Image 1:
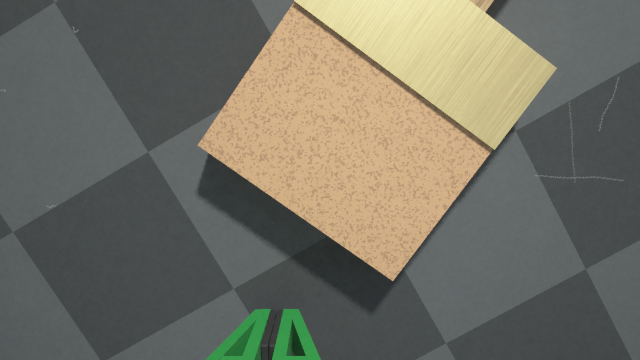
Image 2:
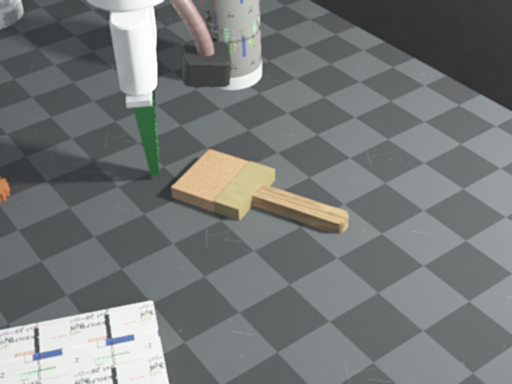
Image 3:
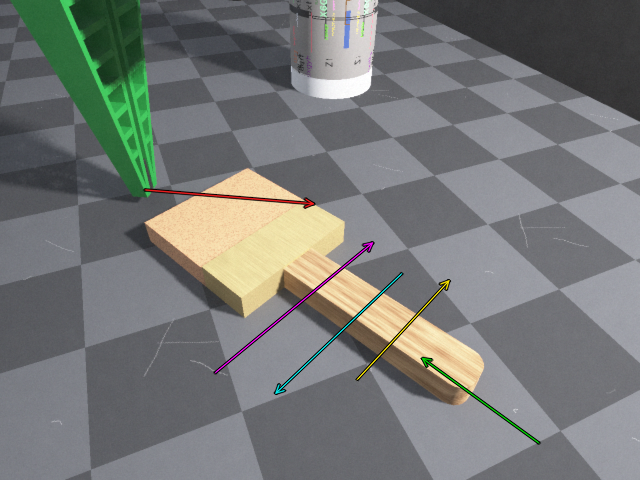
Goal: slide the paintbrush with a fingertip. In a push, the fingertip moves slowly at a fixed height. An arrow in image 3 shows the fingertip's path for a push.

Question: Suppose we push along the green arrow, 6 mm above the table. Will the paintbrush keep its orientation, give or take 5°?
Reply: Yes.
